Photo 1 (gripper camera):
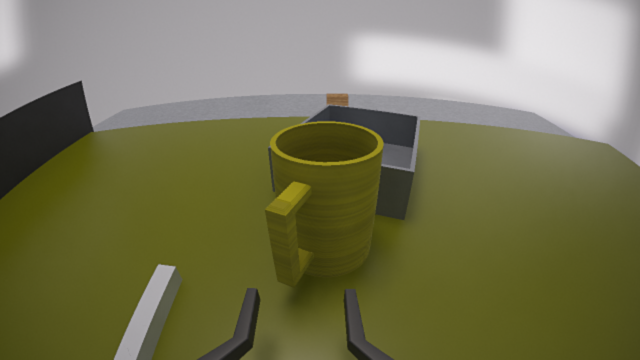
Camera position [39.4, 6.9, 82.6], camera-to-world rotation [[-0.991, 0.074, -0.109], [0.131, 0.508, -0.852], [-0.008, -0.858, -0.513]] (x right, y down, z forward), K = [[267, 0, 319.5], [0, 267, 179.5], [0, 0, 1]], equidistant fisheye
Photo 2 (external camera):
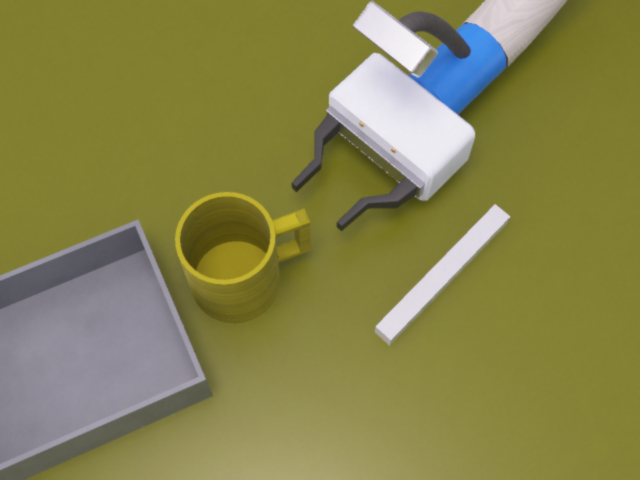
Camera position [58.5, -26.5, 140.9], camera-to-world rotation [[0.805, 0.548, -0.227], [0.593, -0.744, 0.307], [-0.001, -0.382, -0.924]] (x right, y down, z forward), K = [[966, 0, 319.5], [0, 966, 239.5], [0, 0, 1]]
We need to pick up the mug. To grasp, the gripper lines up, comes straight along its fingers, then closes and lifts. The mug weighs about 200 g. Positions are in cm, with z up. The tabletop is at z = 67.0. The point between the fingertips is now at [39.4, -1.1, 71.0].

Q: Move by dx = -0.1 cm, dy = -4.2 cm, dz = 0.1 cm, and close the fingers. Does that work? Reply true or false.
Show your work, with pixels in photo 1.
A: Open fingertips: [262, 239] and [331, 239]
Their height above the table: 4.1 cm
Way in: clear.
The fingers overlap it by 2.2 cm from their tips.
Width at the pads: 1.4 cm
Once gripped, the pads press on it head-on.
Weight: about 200 g
Center of mass: [323, 209]
The pads can hold that.
Answer: true
